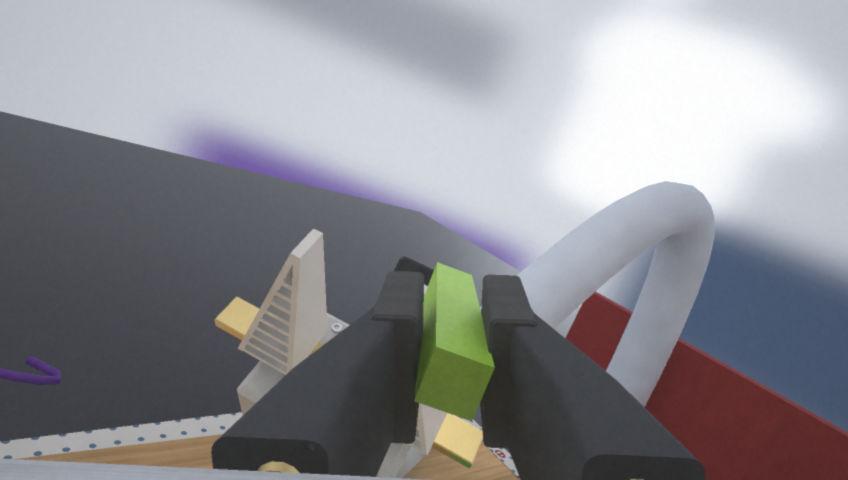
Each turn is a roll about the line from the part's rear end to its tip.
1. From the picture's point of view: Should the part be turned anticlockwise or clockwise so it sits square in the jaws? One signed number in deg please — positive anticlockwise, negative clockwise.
19

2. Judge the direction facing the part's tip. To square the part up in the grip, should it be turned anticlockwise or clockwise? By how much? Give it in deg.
clockwise, 19°

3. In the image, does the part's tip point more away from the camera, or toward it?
away

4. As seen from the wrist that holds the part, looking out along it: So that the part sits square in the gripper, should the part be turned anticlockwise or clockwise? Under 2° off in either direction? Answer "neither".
anticlockwise

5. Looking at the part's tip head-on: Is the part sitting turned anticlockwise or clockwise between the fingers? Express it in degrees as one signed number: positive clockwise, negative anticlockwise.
-19
